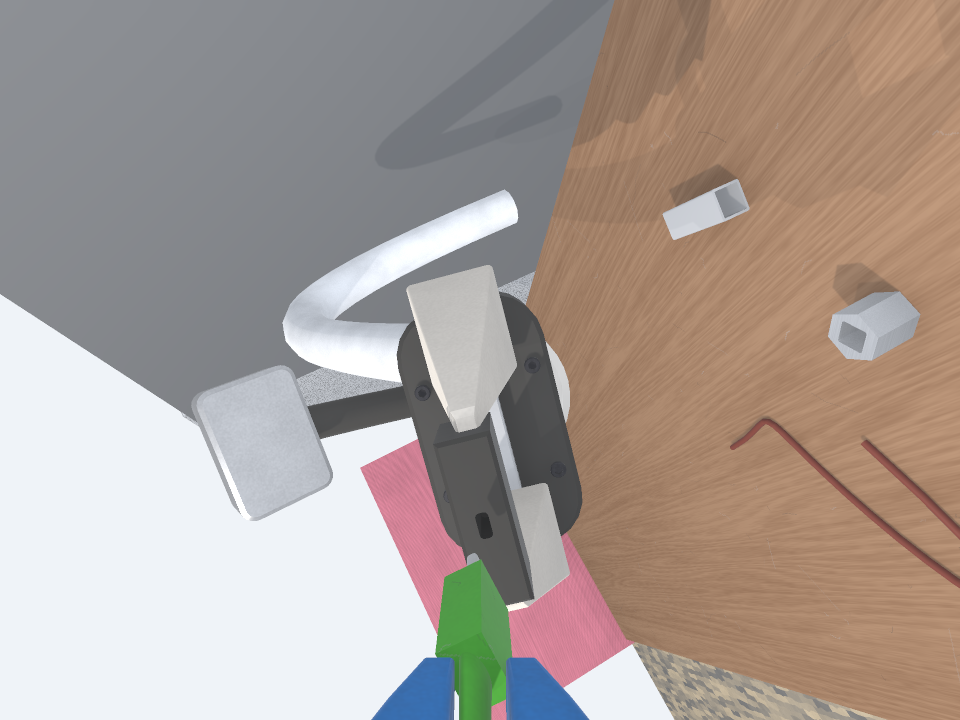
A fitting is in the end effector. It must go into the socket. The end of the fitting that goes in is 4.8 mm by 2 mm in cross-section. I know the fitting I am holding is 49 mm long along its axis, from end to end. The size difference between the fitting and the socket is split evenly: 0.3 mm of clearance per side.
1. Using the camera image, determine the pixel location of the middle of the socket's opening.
[484, 525]
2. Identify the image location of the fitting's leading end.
[476, 564]
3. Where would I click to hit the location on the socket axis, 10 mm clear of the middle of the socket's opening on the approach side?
[483, 549]
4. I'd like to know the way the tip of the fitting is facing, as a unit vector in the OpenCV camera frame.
[0.00, -0.12, 0.99]
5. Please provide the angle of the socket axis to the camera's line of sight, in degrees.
24°
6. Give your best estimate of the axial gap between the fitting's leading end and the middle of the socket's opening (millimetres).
7 mm
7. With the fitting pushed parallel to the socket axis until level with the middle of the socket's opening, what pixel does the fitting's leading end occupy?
[477, 547]
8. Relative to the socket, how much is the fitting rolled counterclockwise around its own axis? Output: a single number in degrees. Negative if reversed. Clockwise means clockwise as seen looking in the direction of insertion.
+12
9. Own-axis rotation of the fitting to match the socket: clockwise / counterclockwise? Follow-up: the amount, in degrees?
clockwise, 12°
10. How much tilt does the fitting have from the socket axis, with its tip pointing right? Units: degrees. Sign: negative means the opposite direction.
-1
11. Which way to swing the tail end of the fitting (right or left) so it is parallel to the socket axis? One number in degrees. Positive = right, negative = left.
-1
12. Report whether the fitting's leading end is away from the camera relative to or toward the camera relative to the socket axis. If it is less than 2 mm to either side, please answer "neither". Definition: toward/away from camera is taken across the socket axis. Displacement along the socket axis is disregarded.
away
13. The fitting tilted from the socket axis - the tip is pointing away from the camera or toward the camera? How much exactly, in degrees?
away, 2°
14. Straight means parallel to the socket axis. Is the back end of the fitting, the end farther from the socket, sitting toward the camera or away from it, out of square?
Toward the camera
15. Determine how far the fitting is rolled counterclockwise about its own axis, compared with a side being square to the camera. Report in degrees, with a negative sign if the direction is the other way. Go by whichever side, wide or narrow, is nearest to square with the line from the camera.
+28
